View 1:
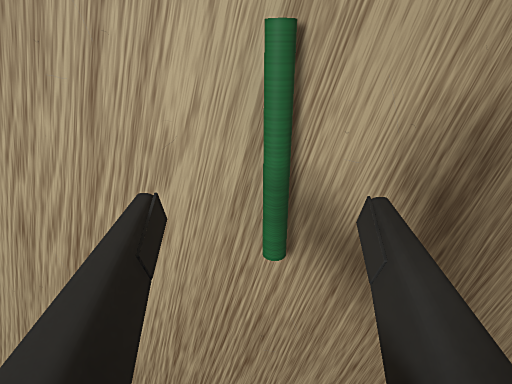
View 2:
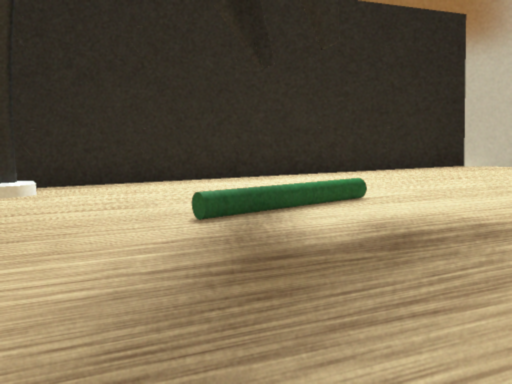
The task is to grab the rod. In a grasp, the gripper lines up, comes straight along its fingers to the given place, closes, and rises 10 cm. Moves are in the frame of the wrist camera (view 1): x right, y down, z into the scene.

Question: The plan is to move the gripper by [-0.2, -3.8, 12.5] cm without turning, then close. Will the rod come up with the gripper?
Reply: Yes
